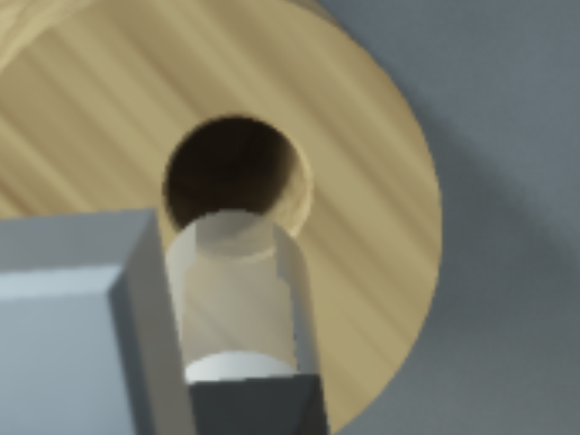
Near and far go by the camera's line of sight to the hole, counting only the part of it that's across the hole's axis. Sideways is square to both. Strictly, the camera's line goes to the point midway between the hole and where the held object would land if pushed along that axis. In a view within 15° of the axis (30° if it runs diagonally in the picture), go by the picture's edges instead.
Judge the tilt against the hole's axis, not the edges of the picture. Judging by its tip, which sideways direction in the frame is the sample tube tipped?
Right

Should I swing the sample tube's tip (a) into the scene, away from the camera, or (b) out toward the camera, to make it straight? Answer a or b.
b

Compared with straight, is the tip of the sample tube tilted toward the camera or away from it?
The tip is tilted 3.7° away from the camera.

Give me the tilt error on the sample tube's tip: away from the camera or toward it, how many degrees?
Away from the camera, 3.7°

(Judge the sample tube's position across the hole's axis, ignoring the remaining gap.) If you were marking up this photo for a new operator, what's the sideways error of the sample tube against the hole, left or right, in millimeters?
Left, 5.1 mm

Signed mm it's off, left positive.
5.1 mm

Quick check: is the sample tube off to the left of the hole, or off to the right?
It's off to the left.
